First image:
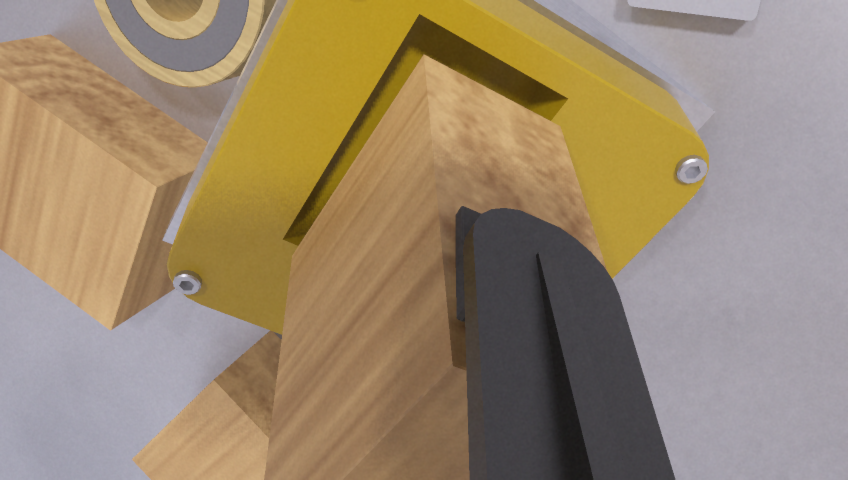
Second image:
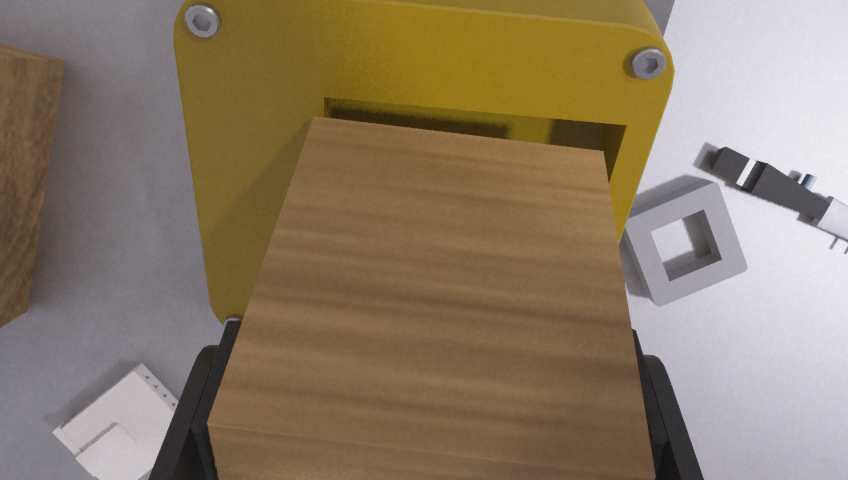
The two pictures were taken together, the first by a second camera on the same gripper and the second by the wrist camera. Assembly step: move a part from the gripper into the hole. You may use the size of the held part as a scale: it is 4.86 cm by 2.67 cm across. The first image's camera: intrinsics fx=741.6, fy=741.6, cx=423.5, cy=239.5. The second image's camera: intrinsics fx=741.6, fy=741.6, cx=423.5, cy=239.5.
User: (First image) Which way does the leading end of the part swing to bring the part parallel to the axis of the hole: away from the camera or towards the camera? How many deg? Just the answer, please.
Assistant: away, 3.8 degrees

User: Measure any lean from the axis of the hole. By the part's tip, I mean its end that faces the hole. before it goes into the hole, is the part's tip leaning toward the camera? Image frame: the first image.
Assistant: yes

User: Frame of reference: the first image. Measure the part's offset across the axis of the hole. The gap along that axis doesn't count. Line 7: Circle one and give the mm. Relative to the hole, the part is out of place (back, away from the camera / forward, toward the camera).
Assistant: Back, away from the camera, 3.2 mm

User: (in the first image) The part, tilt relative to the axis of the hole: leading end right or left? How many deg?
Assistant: left, 0.7 degrees

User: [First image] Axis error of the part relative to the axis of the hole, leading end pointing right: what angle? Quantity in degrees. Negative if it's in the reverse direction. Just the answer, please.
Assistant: -0.7

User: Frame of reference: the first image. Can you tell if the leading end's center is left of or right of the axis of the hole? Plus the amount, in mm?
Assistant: 0.0 mm

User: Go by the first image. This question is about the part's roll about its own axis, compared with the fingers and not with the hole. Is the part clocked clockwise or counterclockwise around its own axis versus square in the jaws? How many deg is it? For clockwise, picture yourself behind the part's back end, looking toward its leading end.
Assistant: clockwise, 4.7 degrees

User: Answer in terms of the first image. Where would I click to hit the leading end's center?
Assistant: (417, 194)

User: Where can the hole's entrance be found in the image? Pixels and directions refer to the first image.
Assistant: (416, 173)

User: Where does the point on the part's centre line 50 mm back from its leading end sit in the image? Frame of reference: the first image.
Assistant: (432, 436)

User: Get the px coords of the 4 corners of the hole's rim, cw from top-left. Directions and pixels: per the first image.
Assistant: (419, 13), (568, 98), (414, 294), (282, 239)

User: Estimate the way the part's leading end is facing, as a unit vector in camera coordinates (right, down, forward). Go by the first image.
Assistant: [-0.05, -0.67, 0.74]

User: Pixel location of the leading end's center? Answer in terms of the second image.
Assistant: (449, 194)

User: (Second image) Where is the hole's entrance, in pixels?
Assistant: (465, 181)

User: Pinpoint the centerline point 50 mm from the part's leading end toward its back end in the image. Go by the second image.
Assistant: (427, 437)

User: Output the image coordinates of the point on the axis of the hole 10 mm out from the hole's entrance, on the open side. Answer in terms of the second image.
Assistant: (466, 216)

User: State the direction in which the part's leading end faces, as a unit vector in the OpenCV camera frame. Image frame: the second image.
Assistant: [0.08, -0.67, 0.73]

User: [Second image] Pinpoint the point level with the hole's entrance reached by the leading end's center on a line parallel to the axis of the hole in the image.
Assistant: (449, 188)

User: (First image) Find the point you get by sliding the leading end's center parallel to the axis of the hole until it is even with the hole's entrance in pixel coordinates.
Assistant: (417, 188)

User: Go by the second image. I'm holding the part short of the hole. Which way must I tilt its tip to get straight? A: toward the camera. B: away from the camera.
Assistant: B
